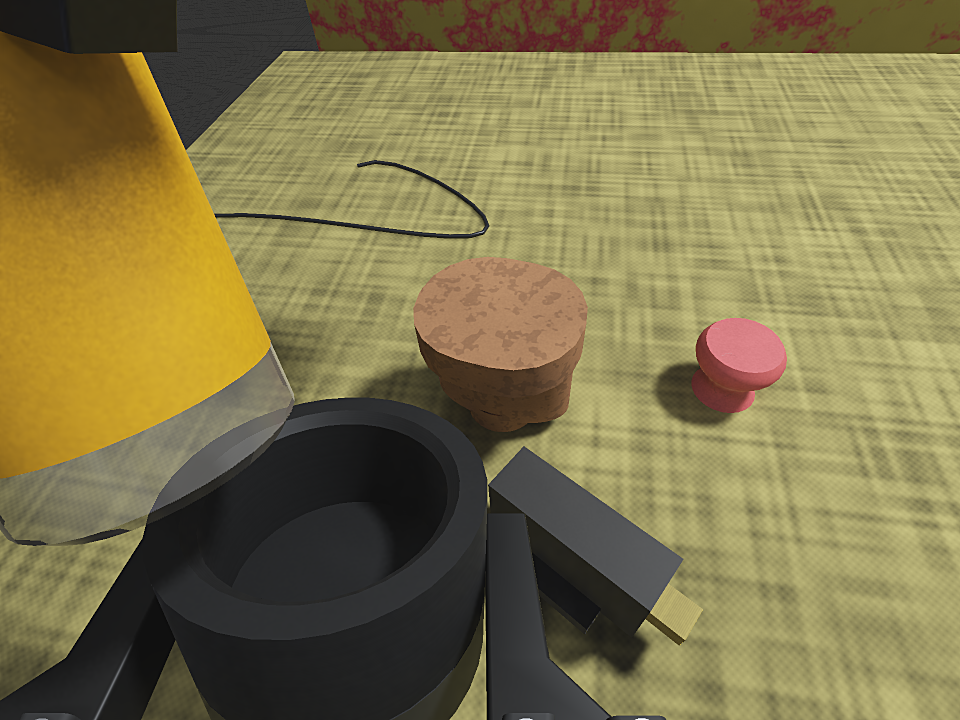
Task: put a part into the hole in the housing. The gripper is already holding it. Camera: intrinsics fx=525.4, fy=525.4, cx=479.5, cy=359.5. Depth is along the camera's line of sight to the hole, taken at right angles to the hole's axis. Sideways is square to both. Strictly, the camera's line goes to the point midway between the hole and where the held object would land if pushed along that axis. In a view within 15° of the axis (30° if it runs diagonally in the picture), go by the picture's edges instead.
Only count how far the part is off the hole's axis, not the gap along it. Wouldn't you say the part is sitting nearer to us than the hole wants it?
Yes
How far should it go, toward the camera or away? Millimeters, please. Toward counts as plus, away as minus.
-4.0 mm
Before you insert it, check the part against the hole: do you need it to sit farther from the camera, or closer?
Farther
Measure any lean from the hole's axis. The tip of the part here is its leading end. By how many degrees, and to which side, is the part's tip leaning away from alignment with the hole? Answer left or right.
11 degrees, right
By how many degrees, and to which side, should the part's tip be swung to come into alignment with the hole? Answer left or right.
11 degrees, left
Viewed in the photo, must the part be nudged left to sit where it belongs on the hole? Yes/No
No
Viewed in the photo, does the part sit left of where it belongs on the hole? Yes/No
Yes
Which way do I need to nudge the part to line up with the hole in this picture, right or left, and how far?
Right, 19.0 mm
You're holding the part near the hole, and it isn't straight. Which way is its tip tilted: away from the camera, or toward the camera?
toward
